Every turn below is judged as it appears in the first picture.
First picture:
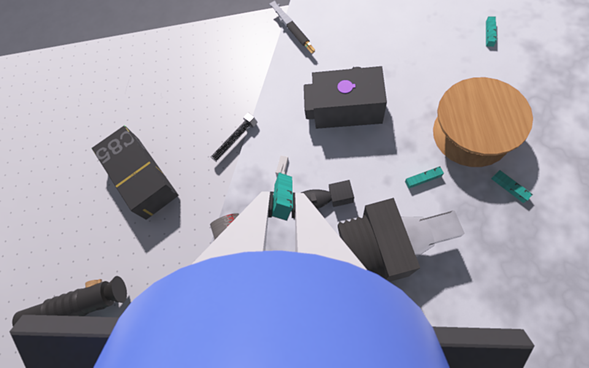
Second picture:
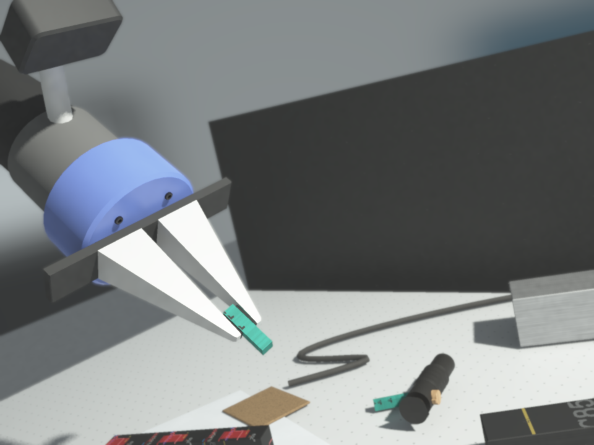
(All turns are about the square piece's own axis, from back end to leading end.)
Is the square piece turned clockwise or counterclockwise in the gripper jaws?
clockwise

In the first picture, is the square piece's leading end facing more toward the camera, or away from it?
away
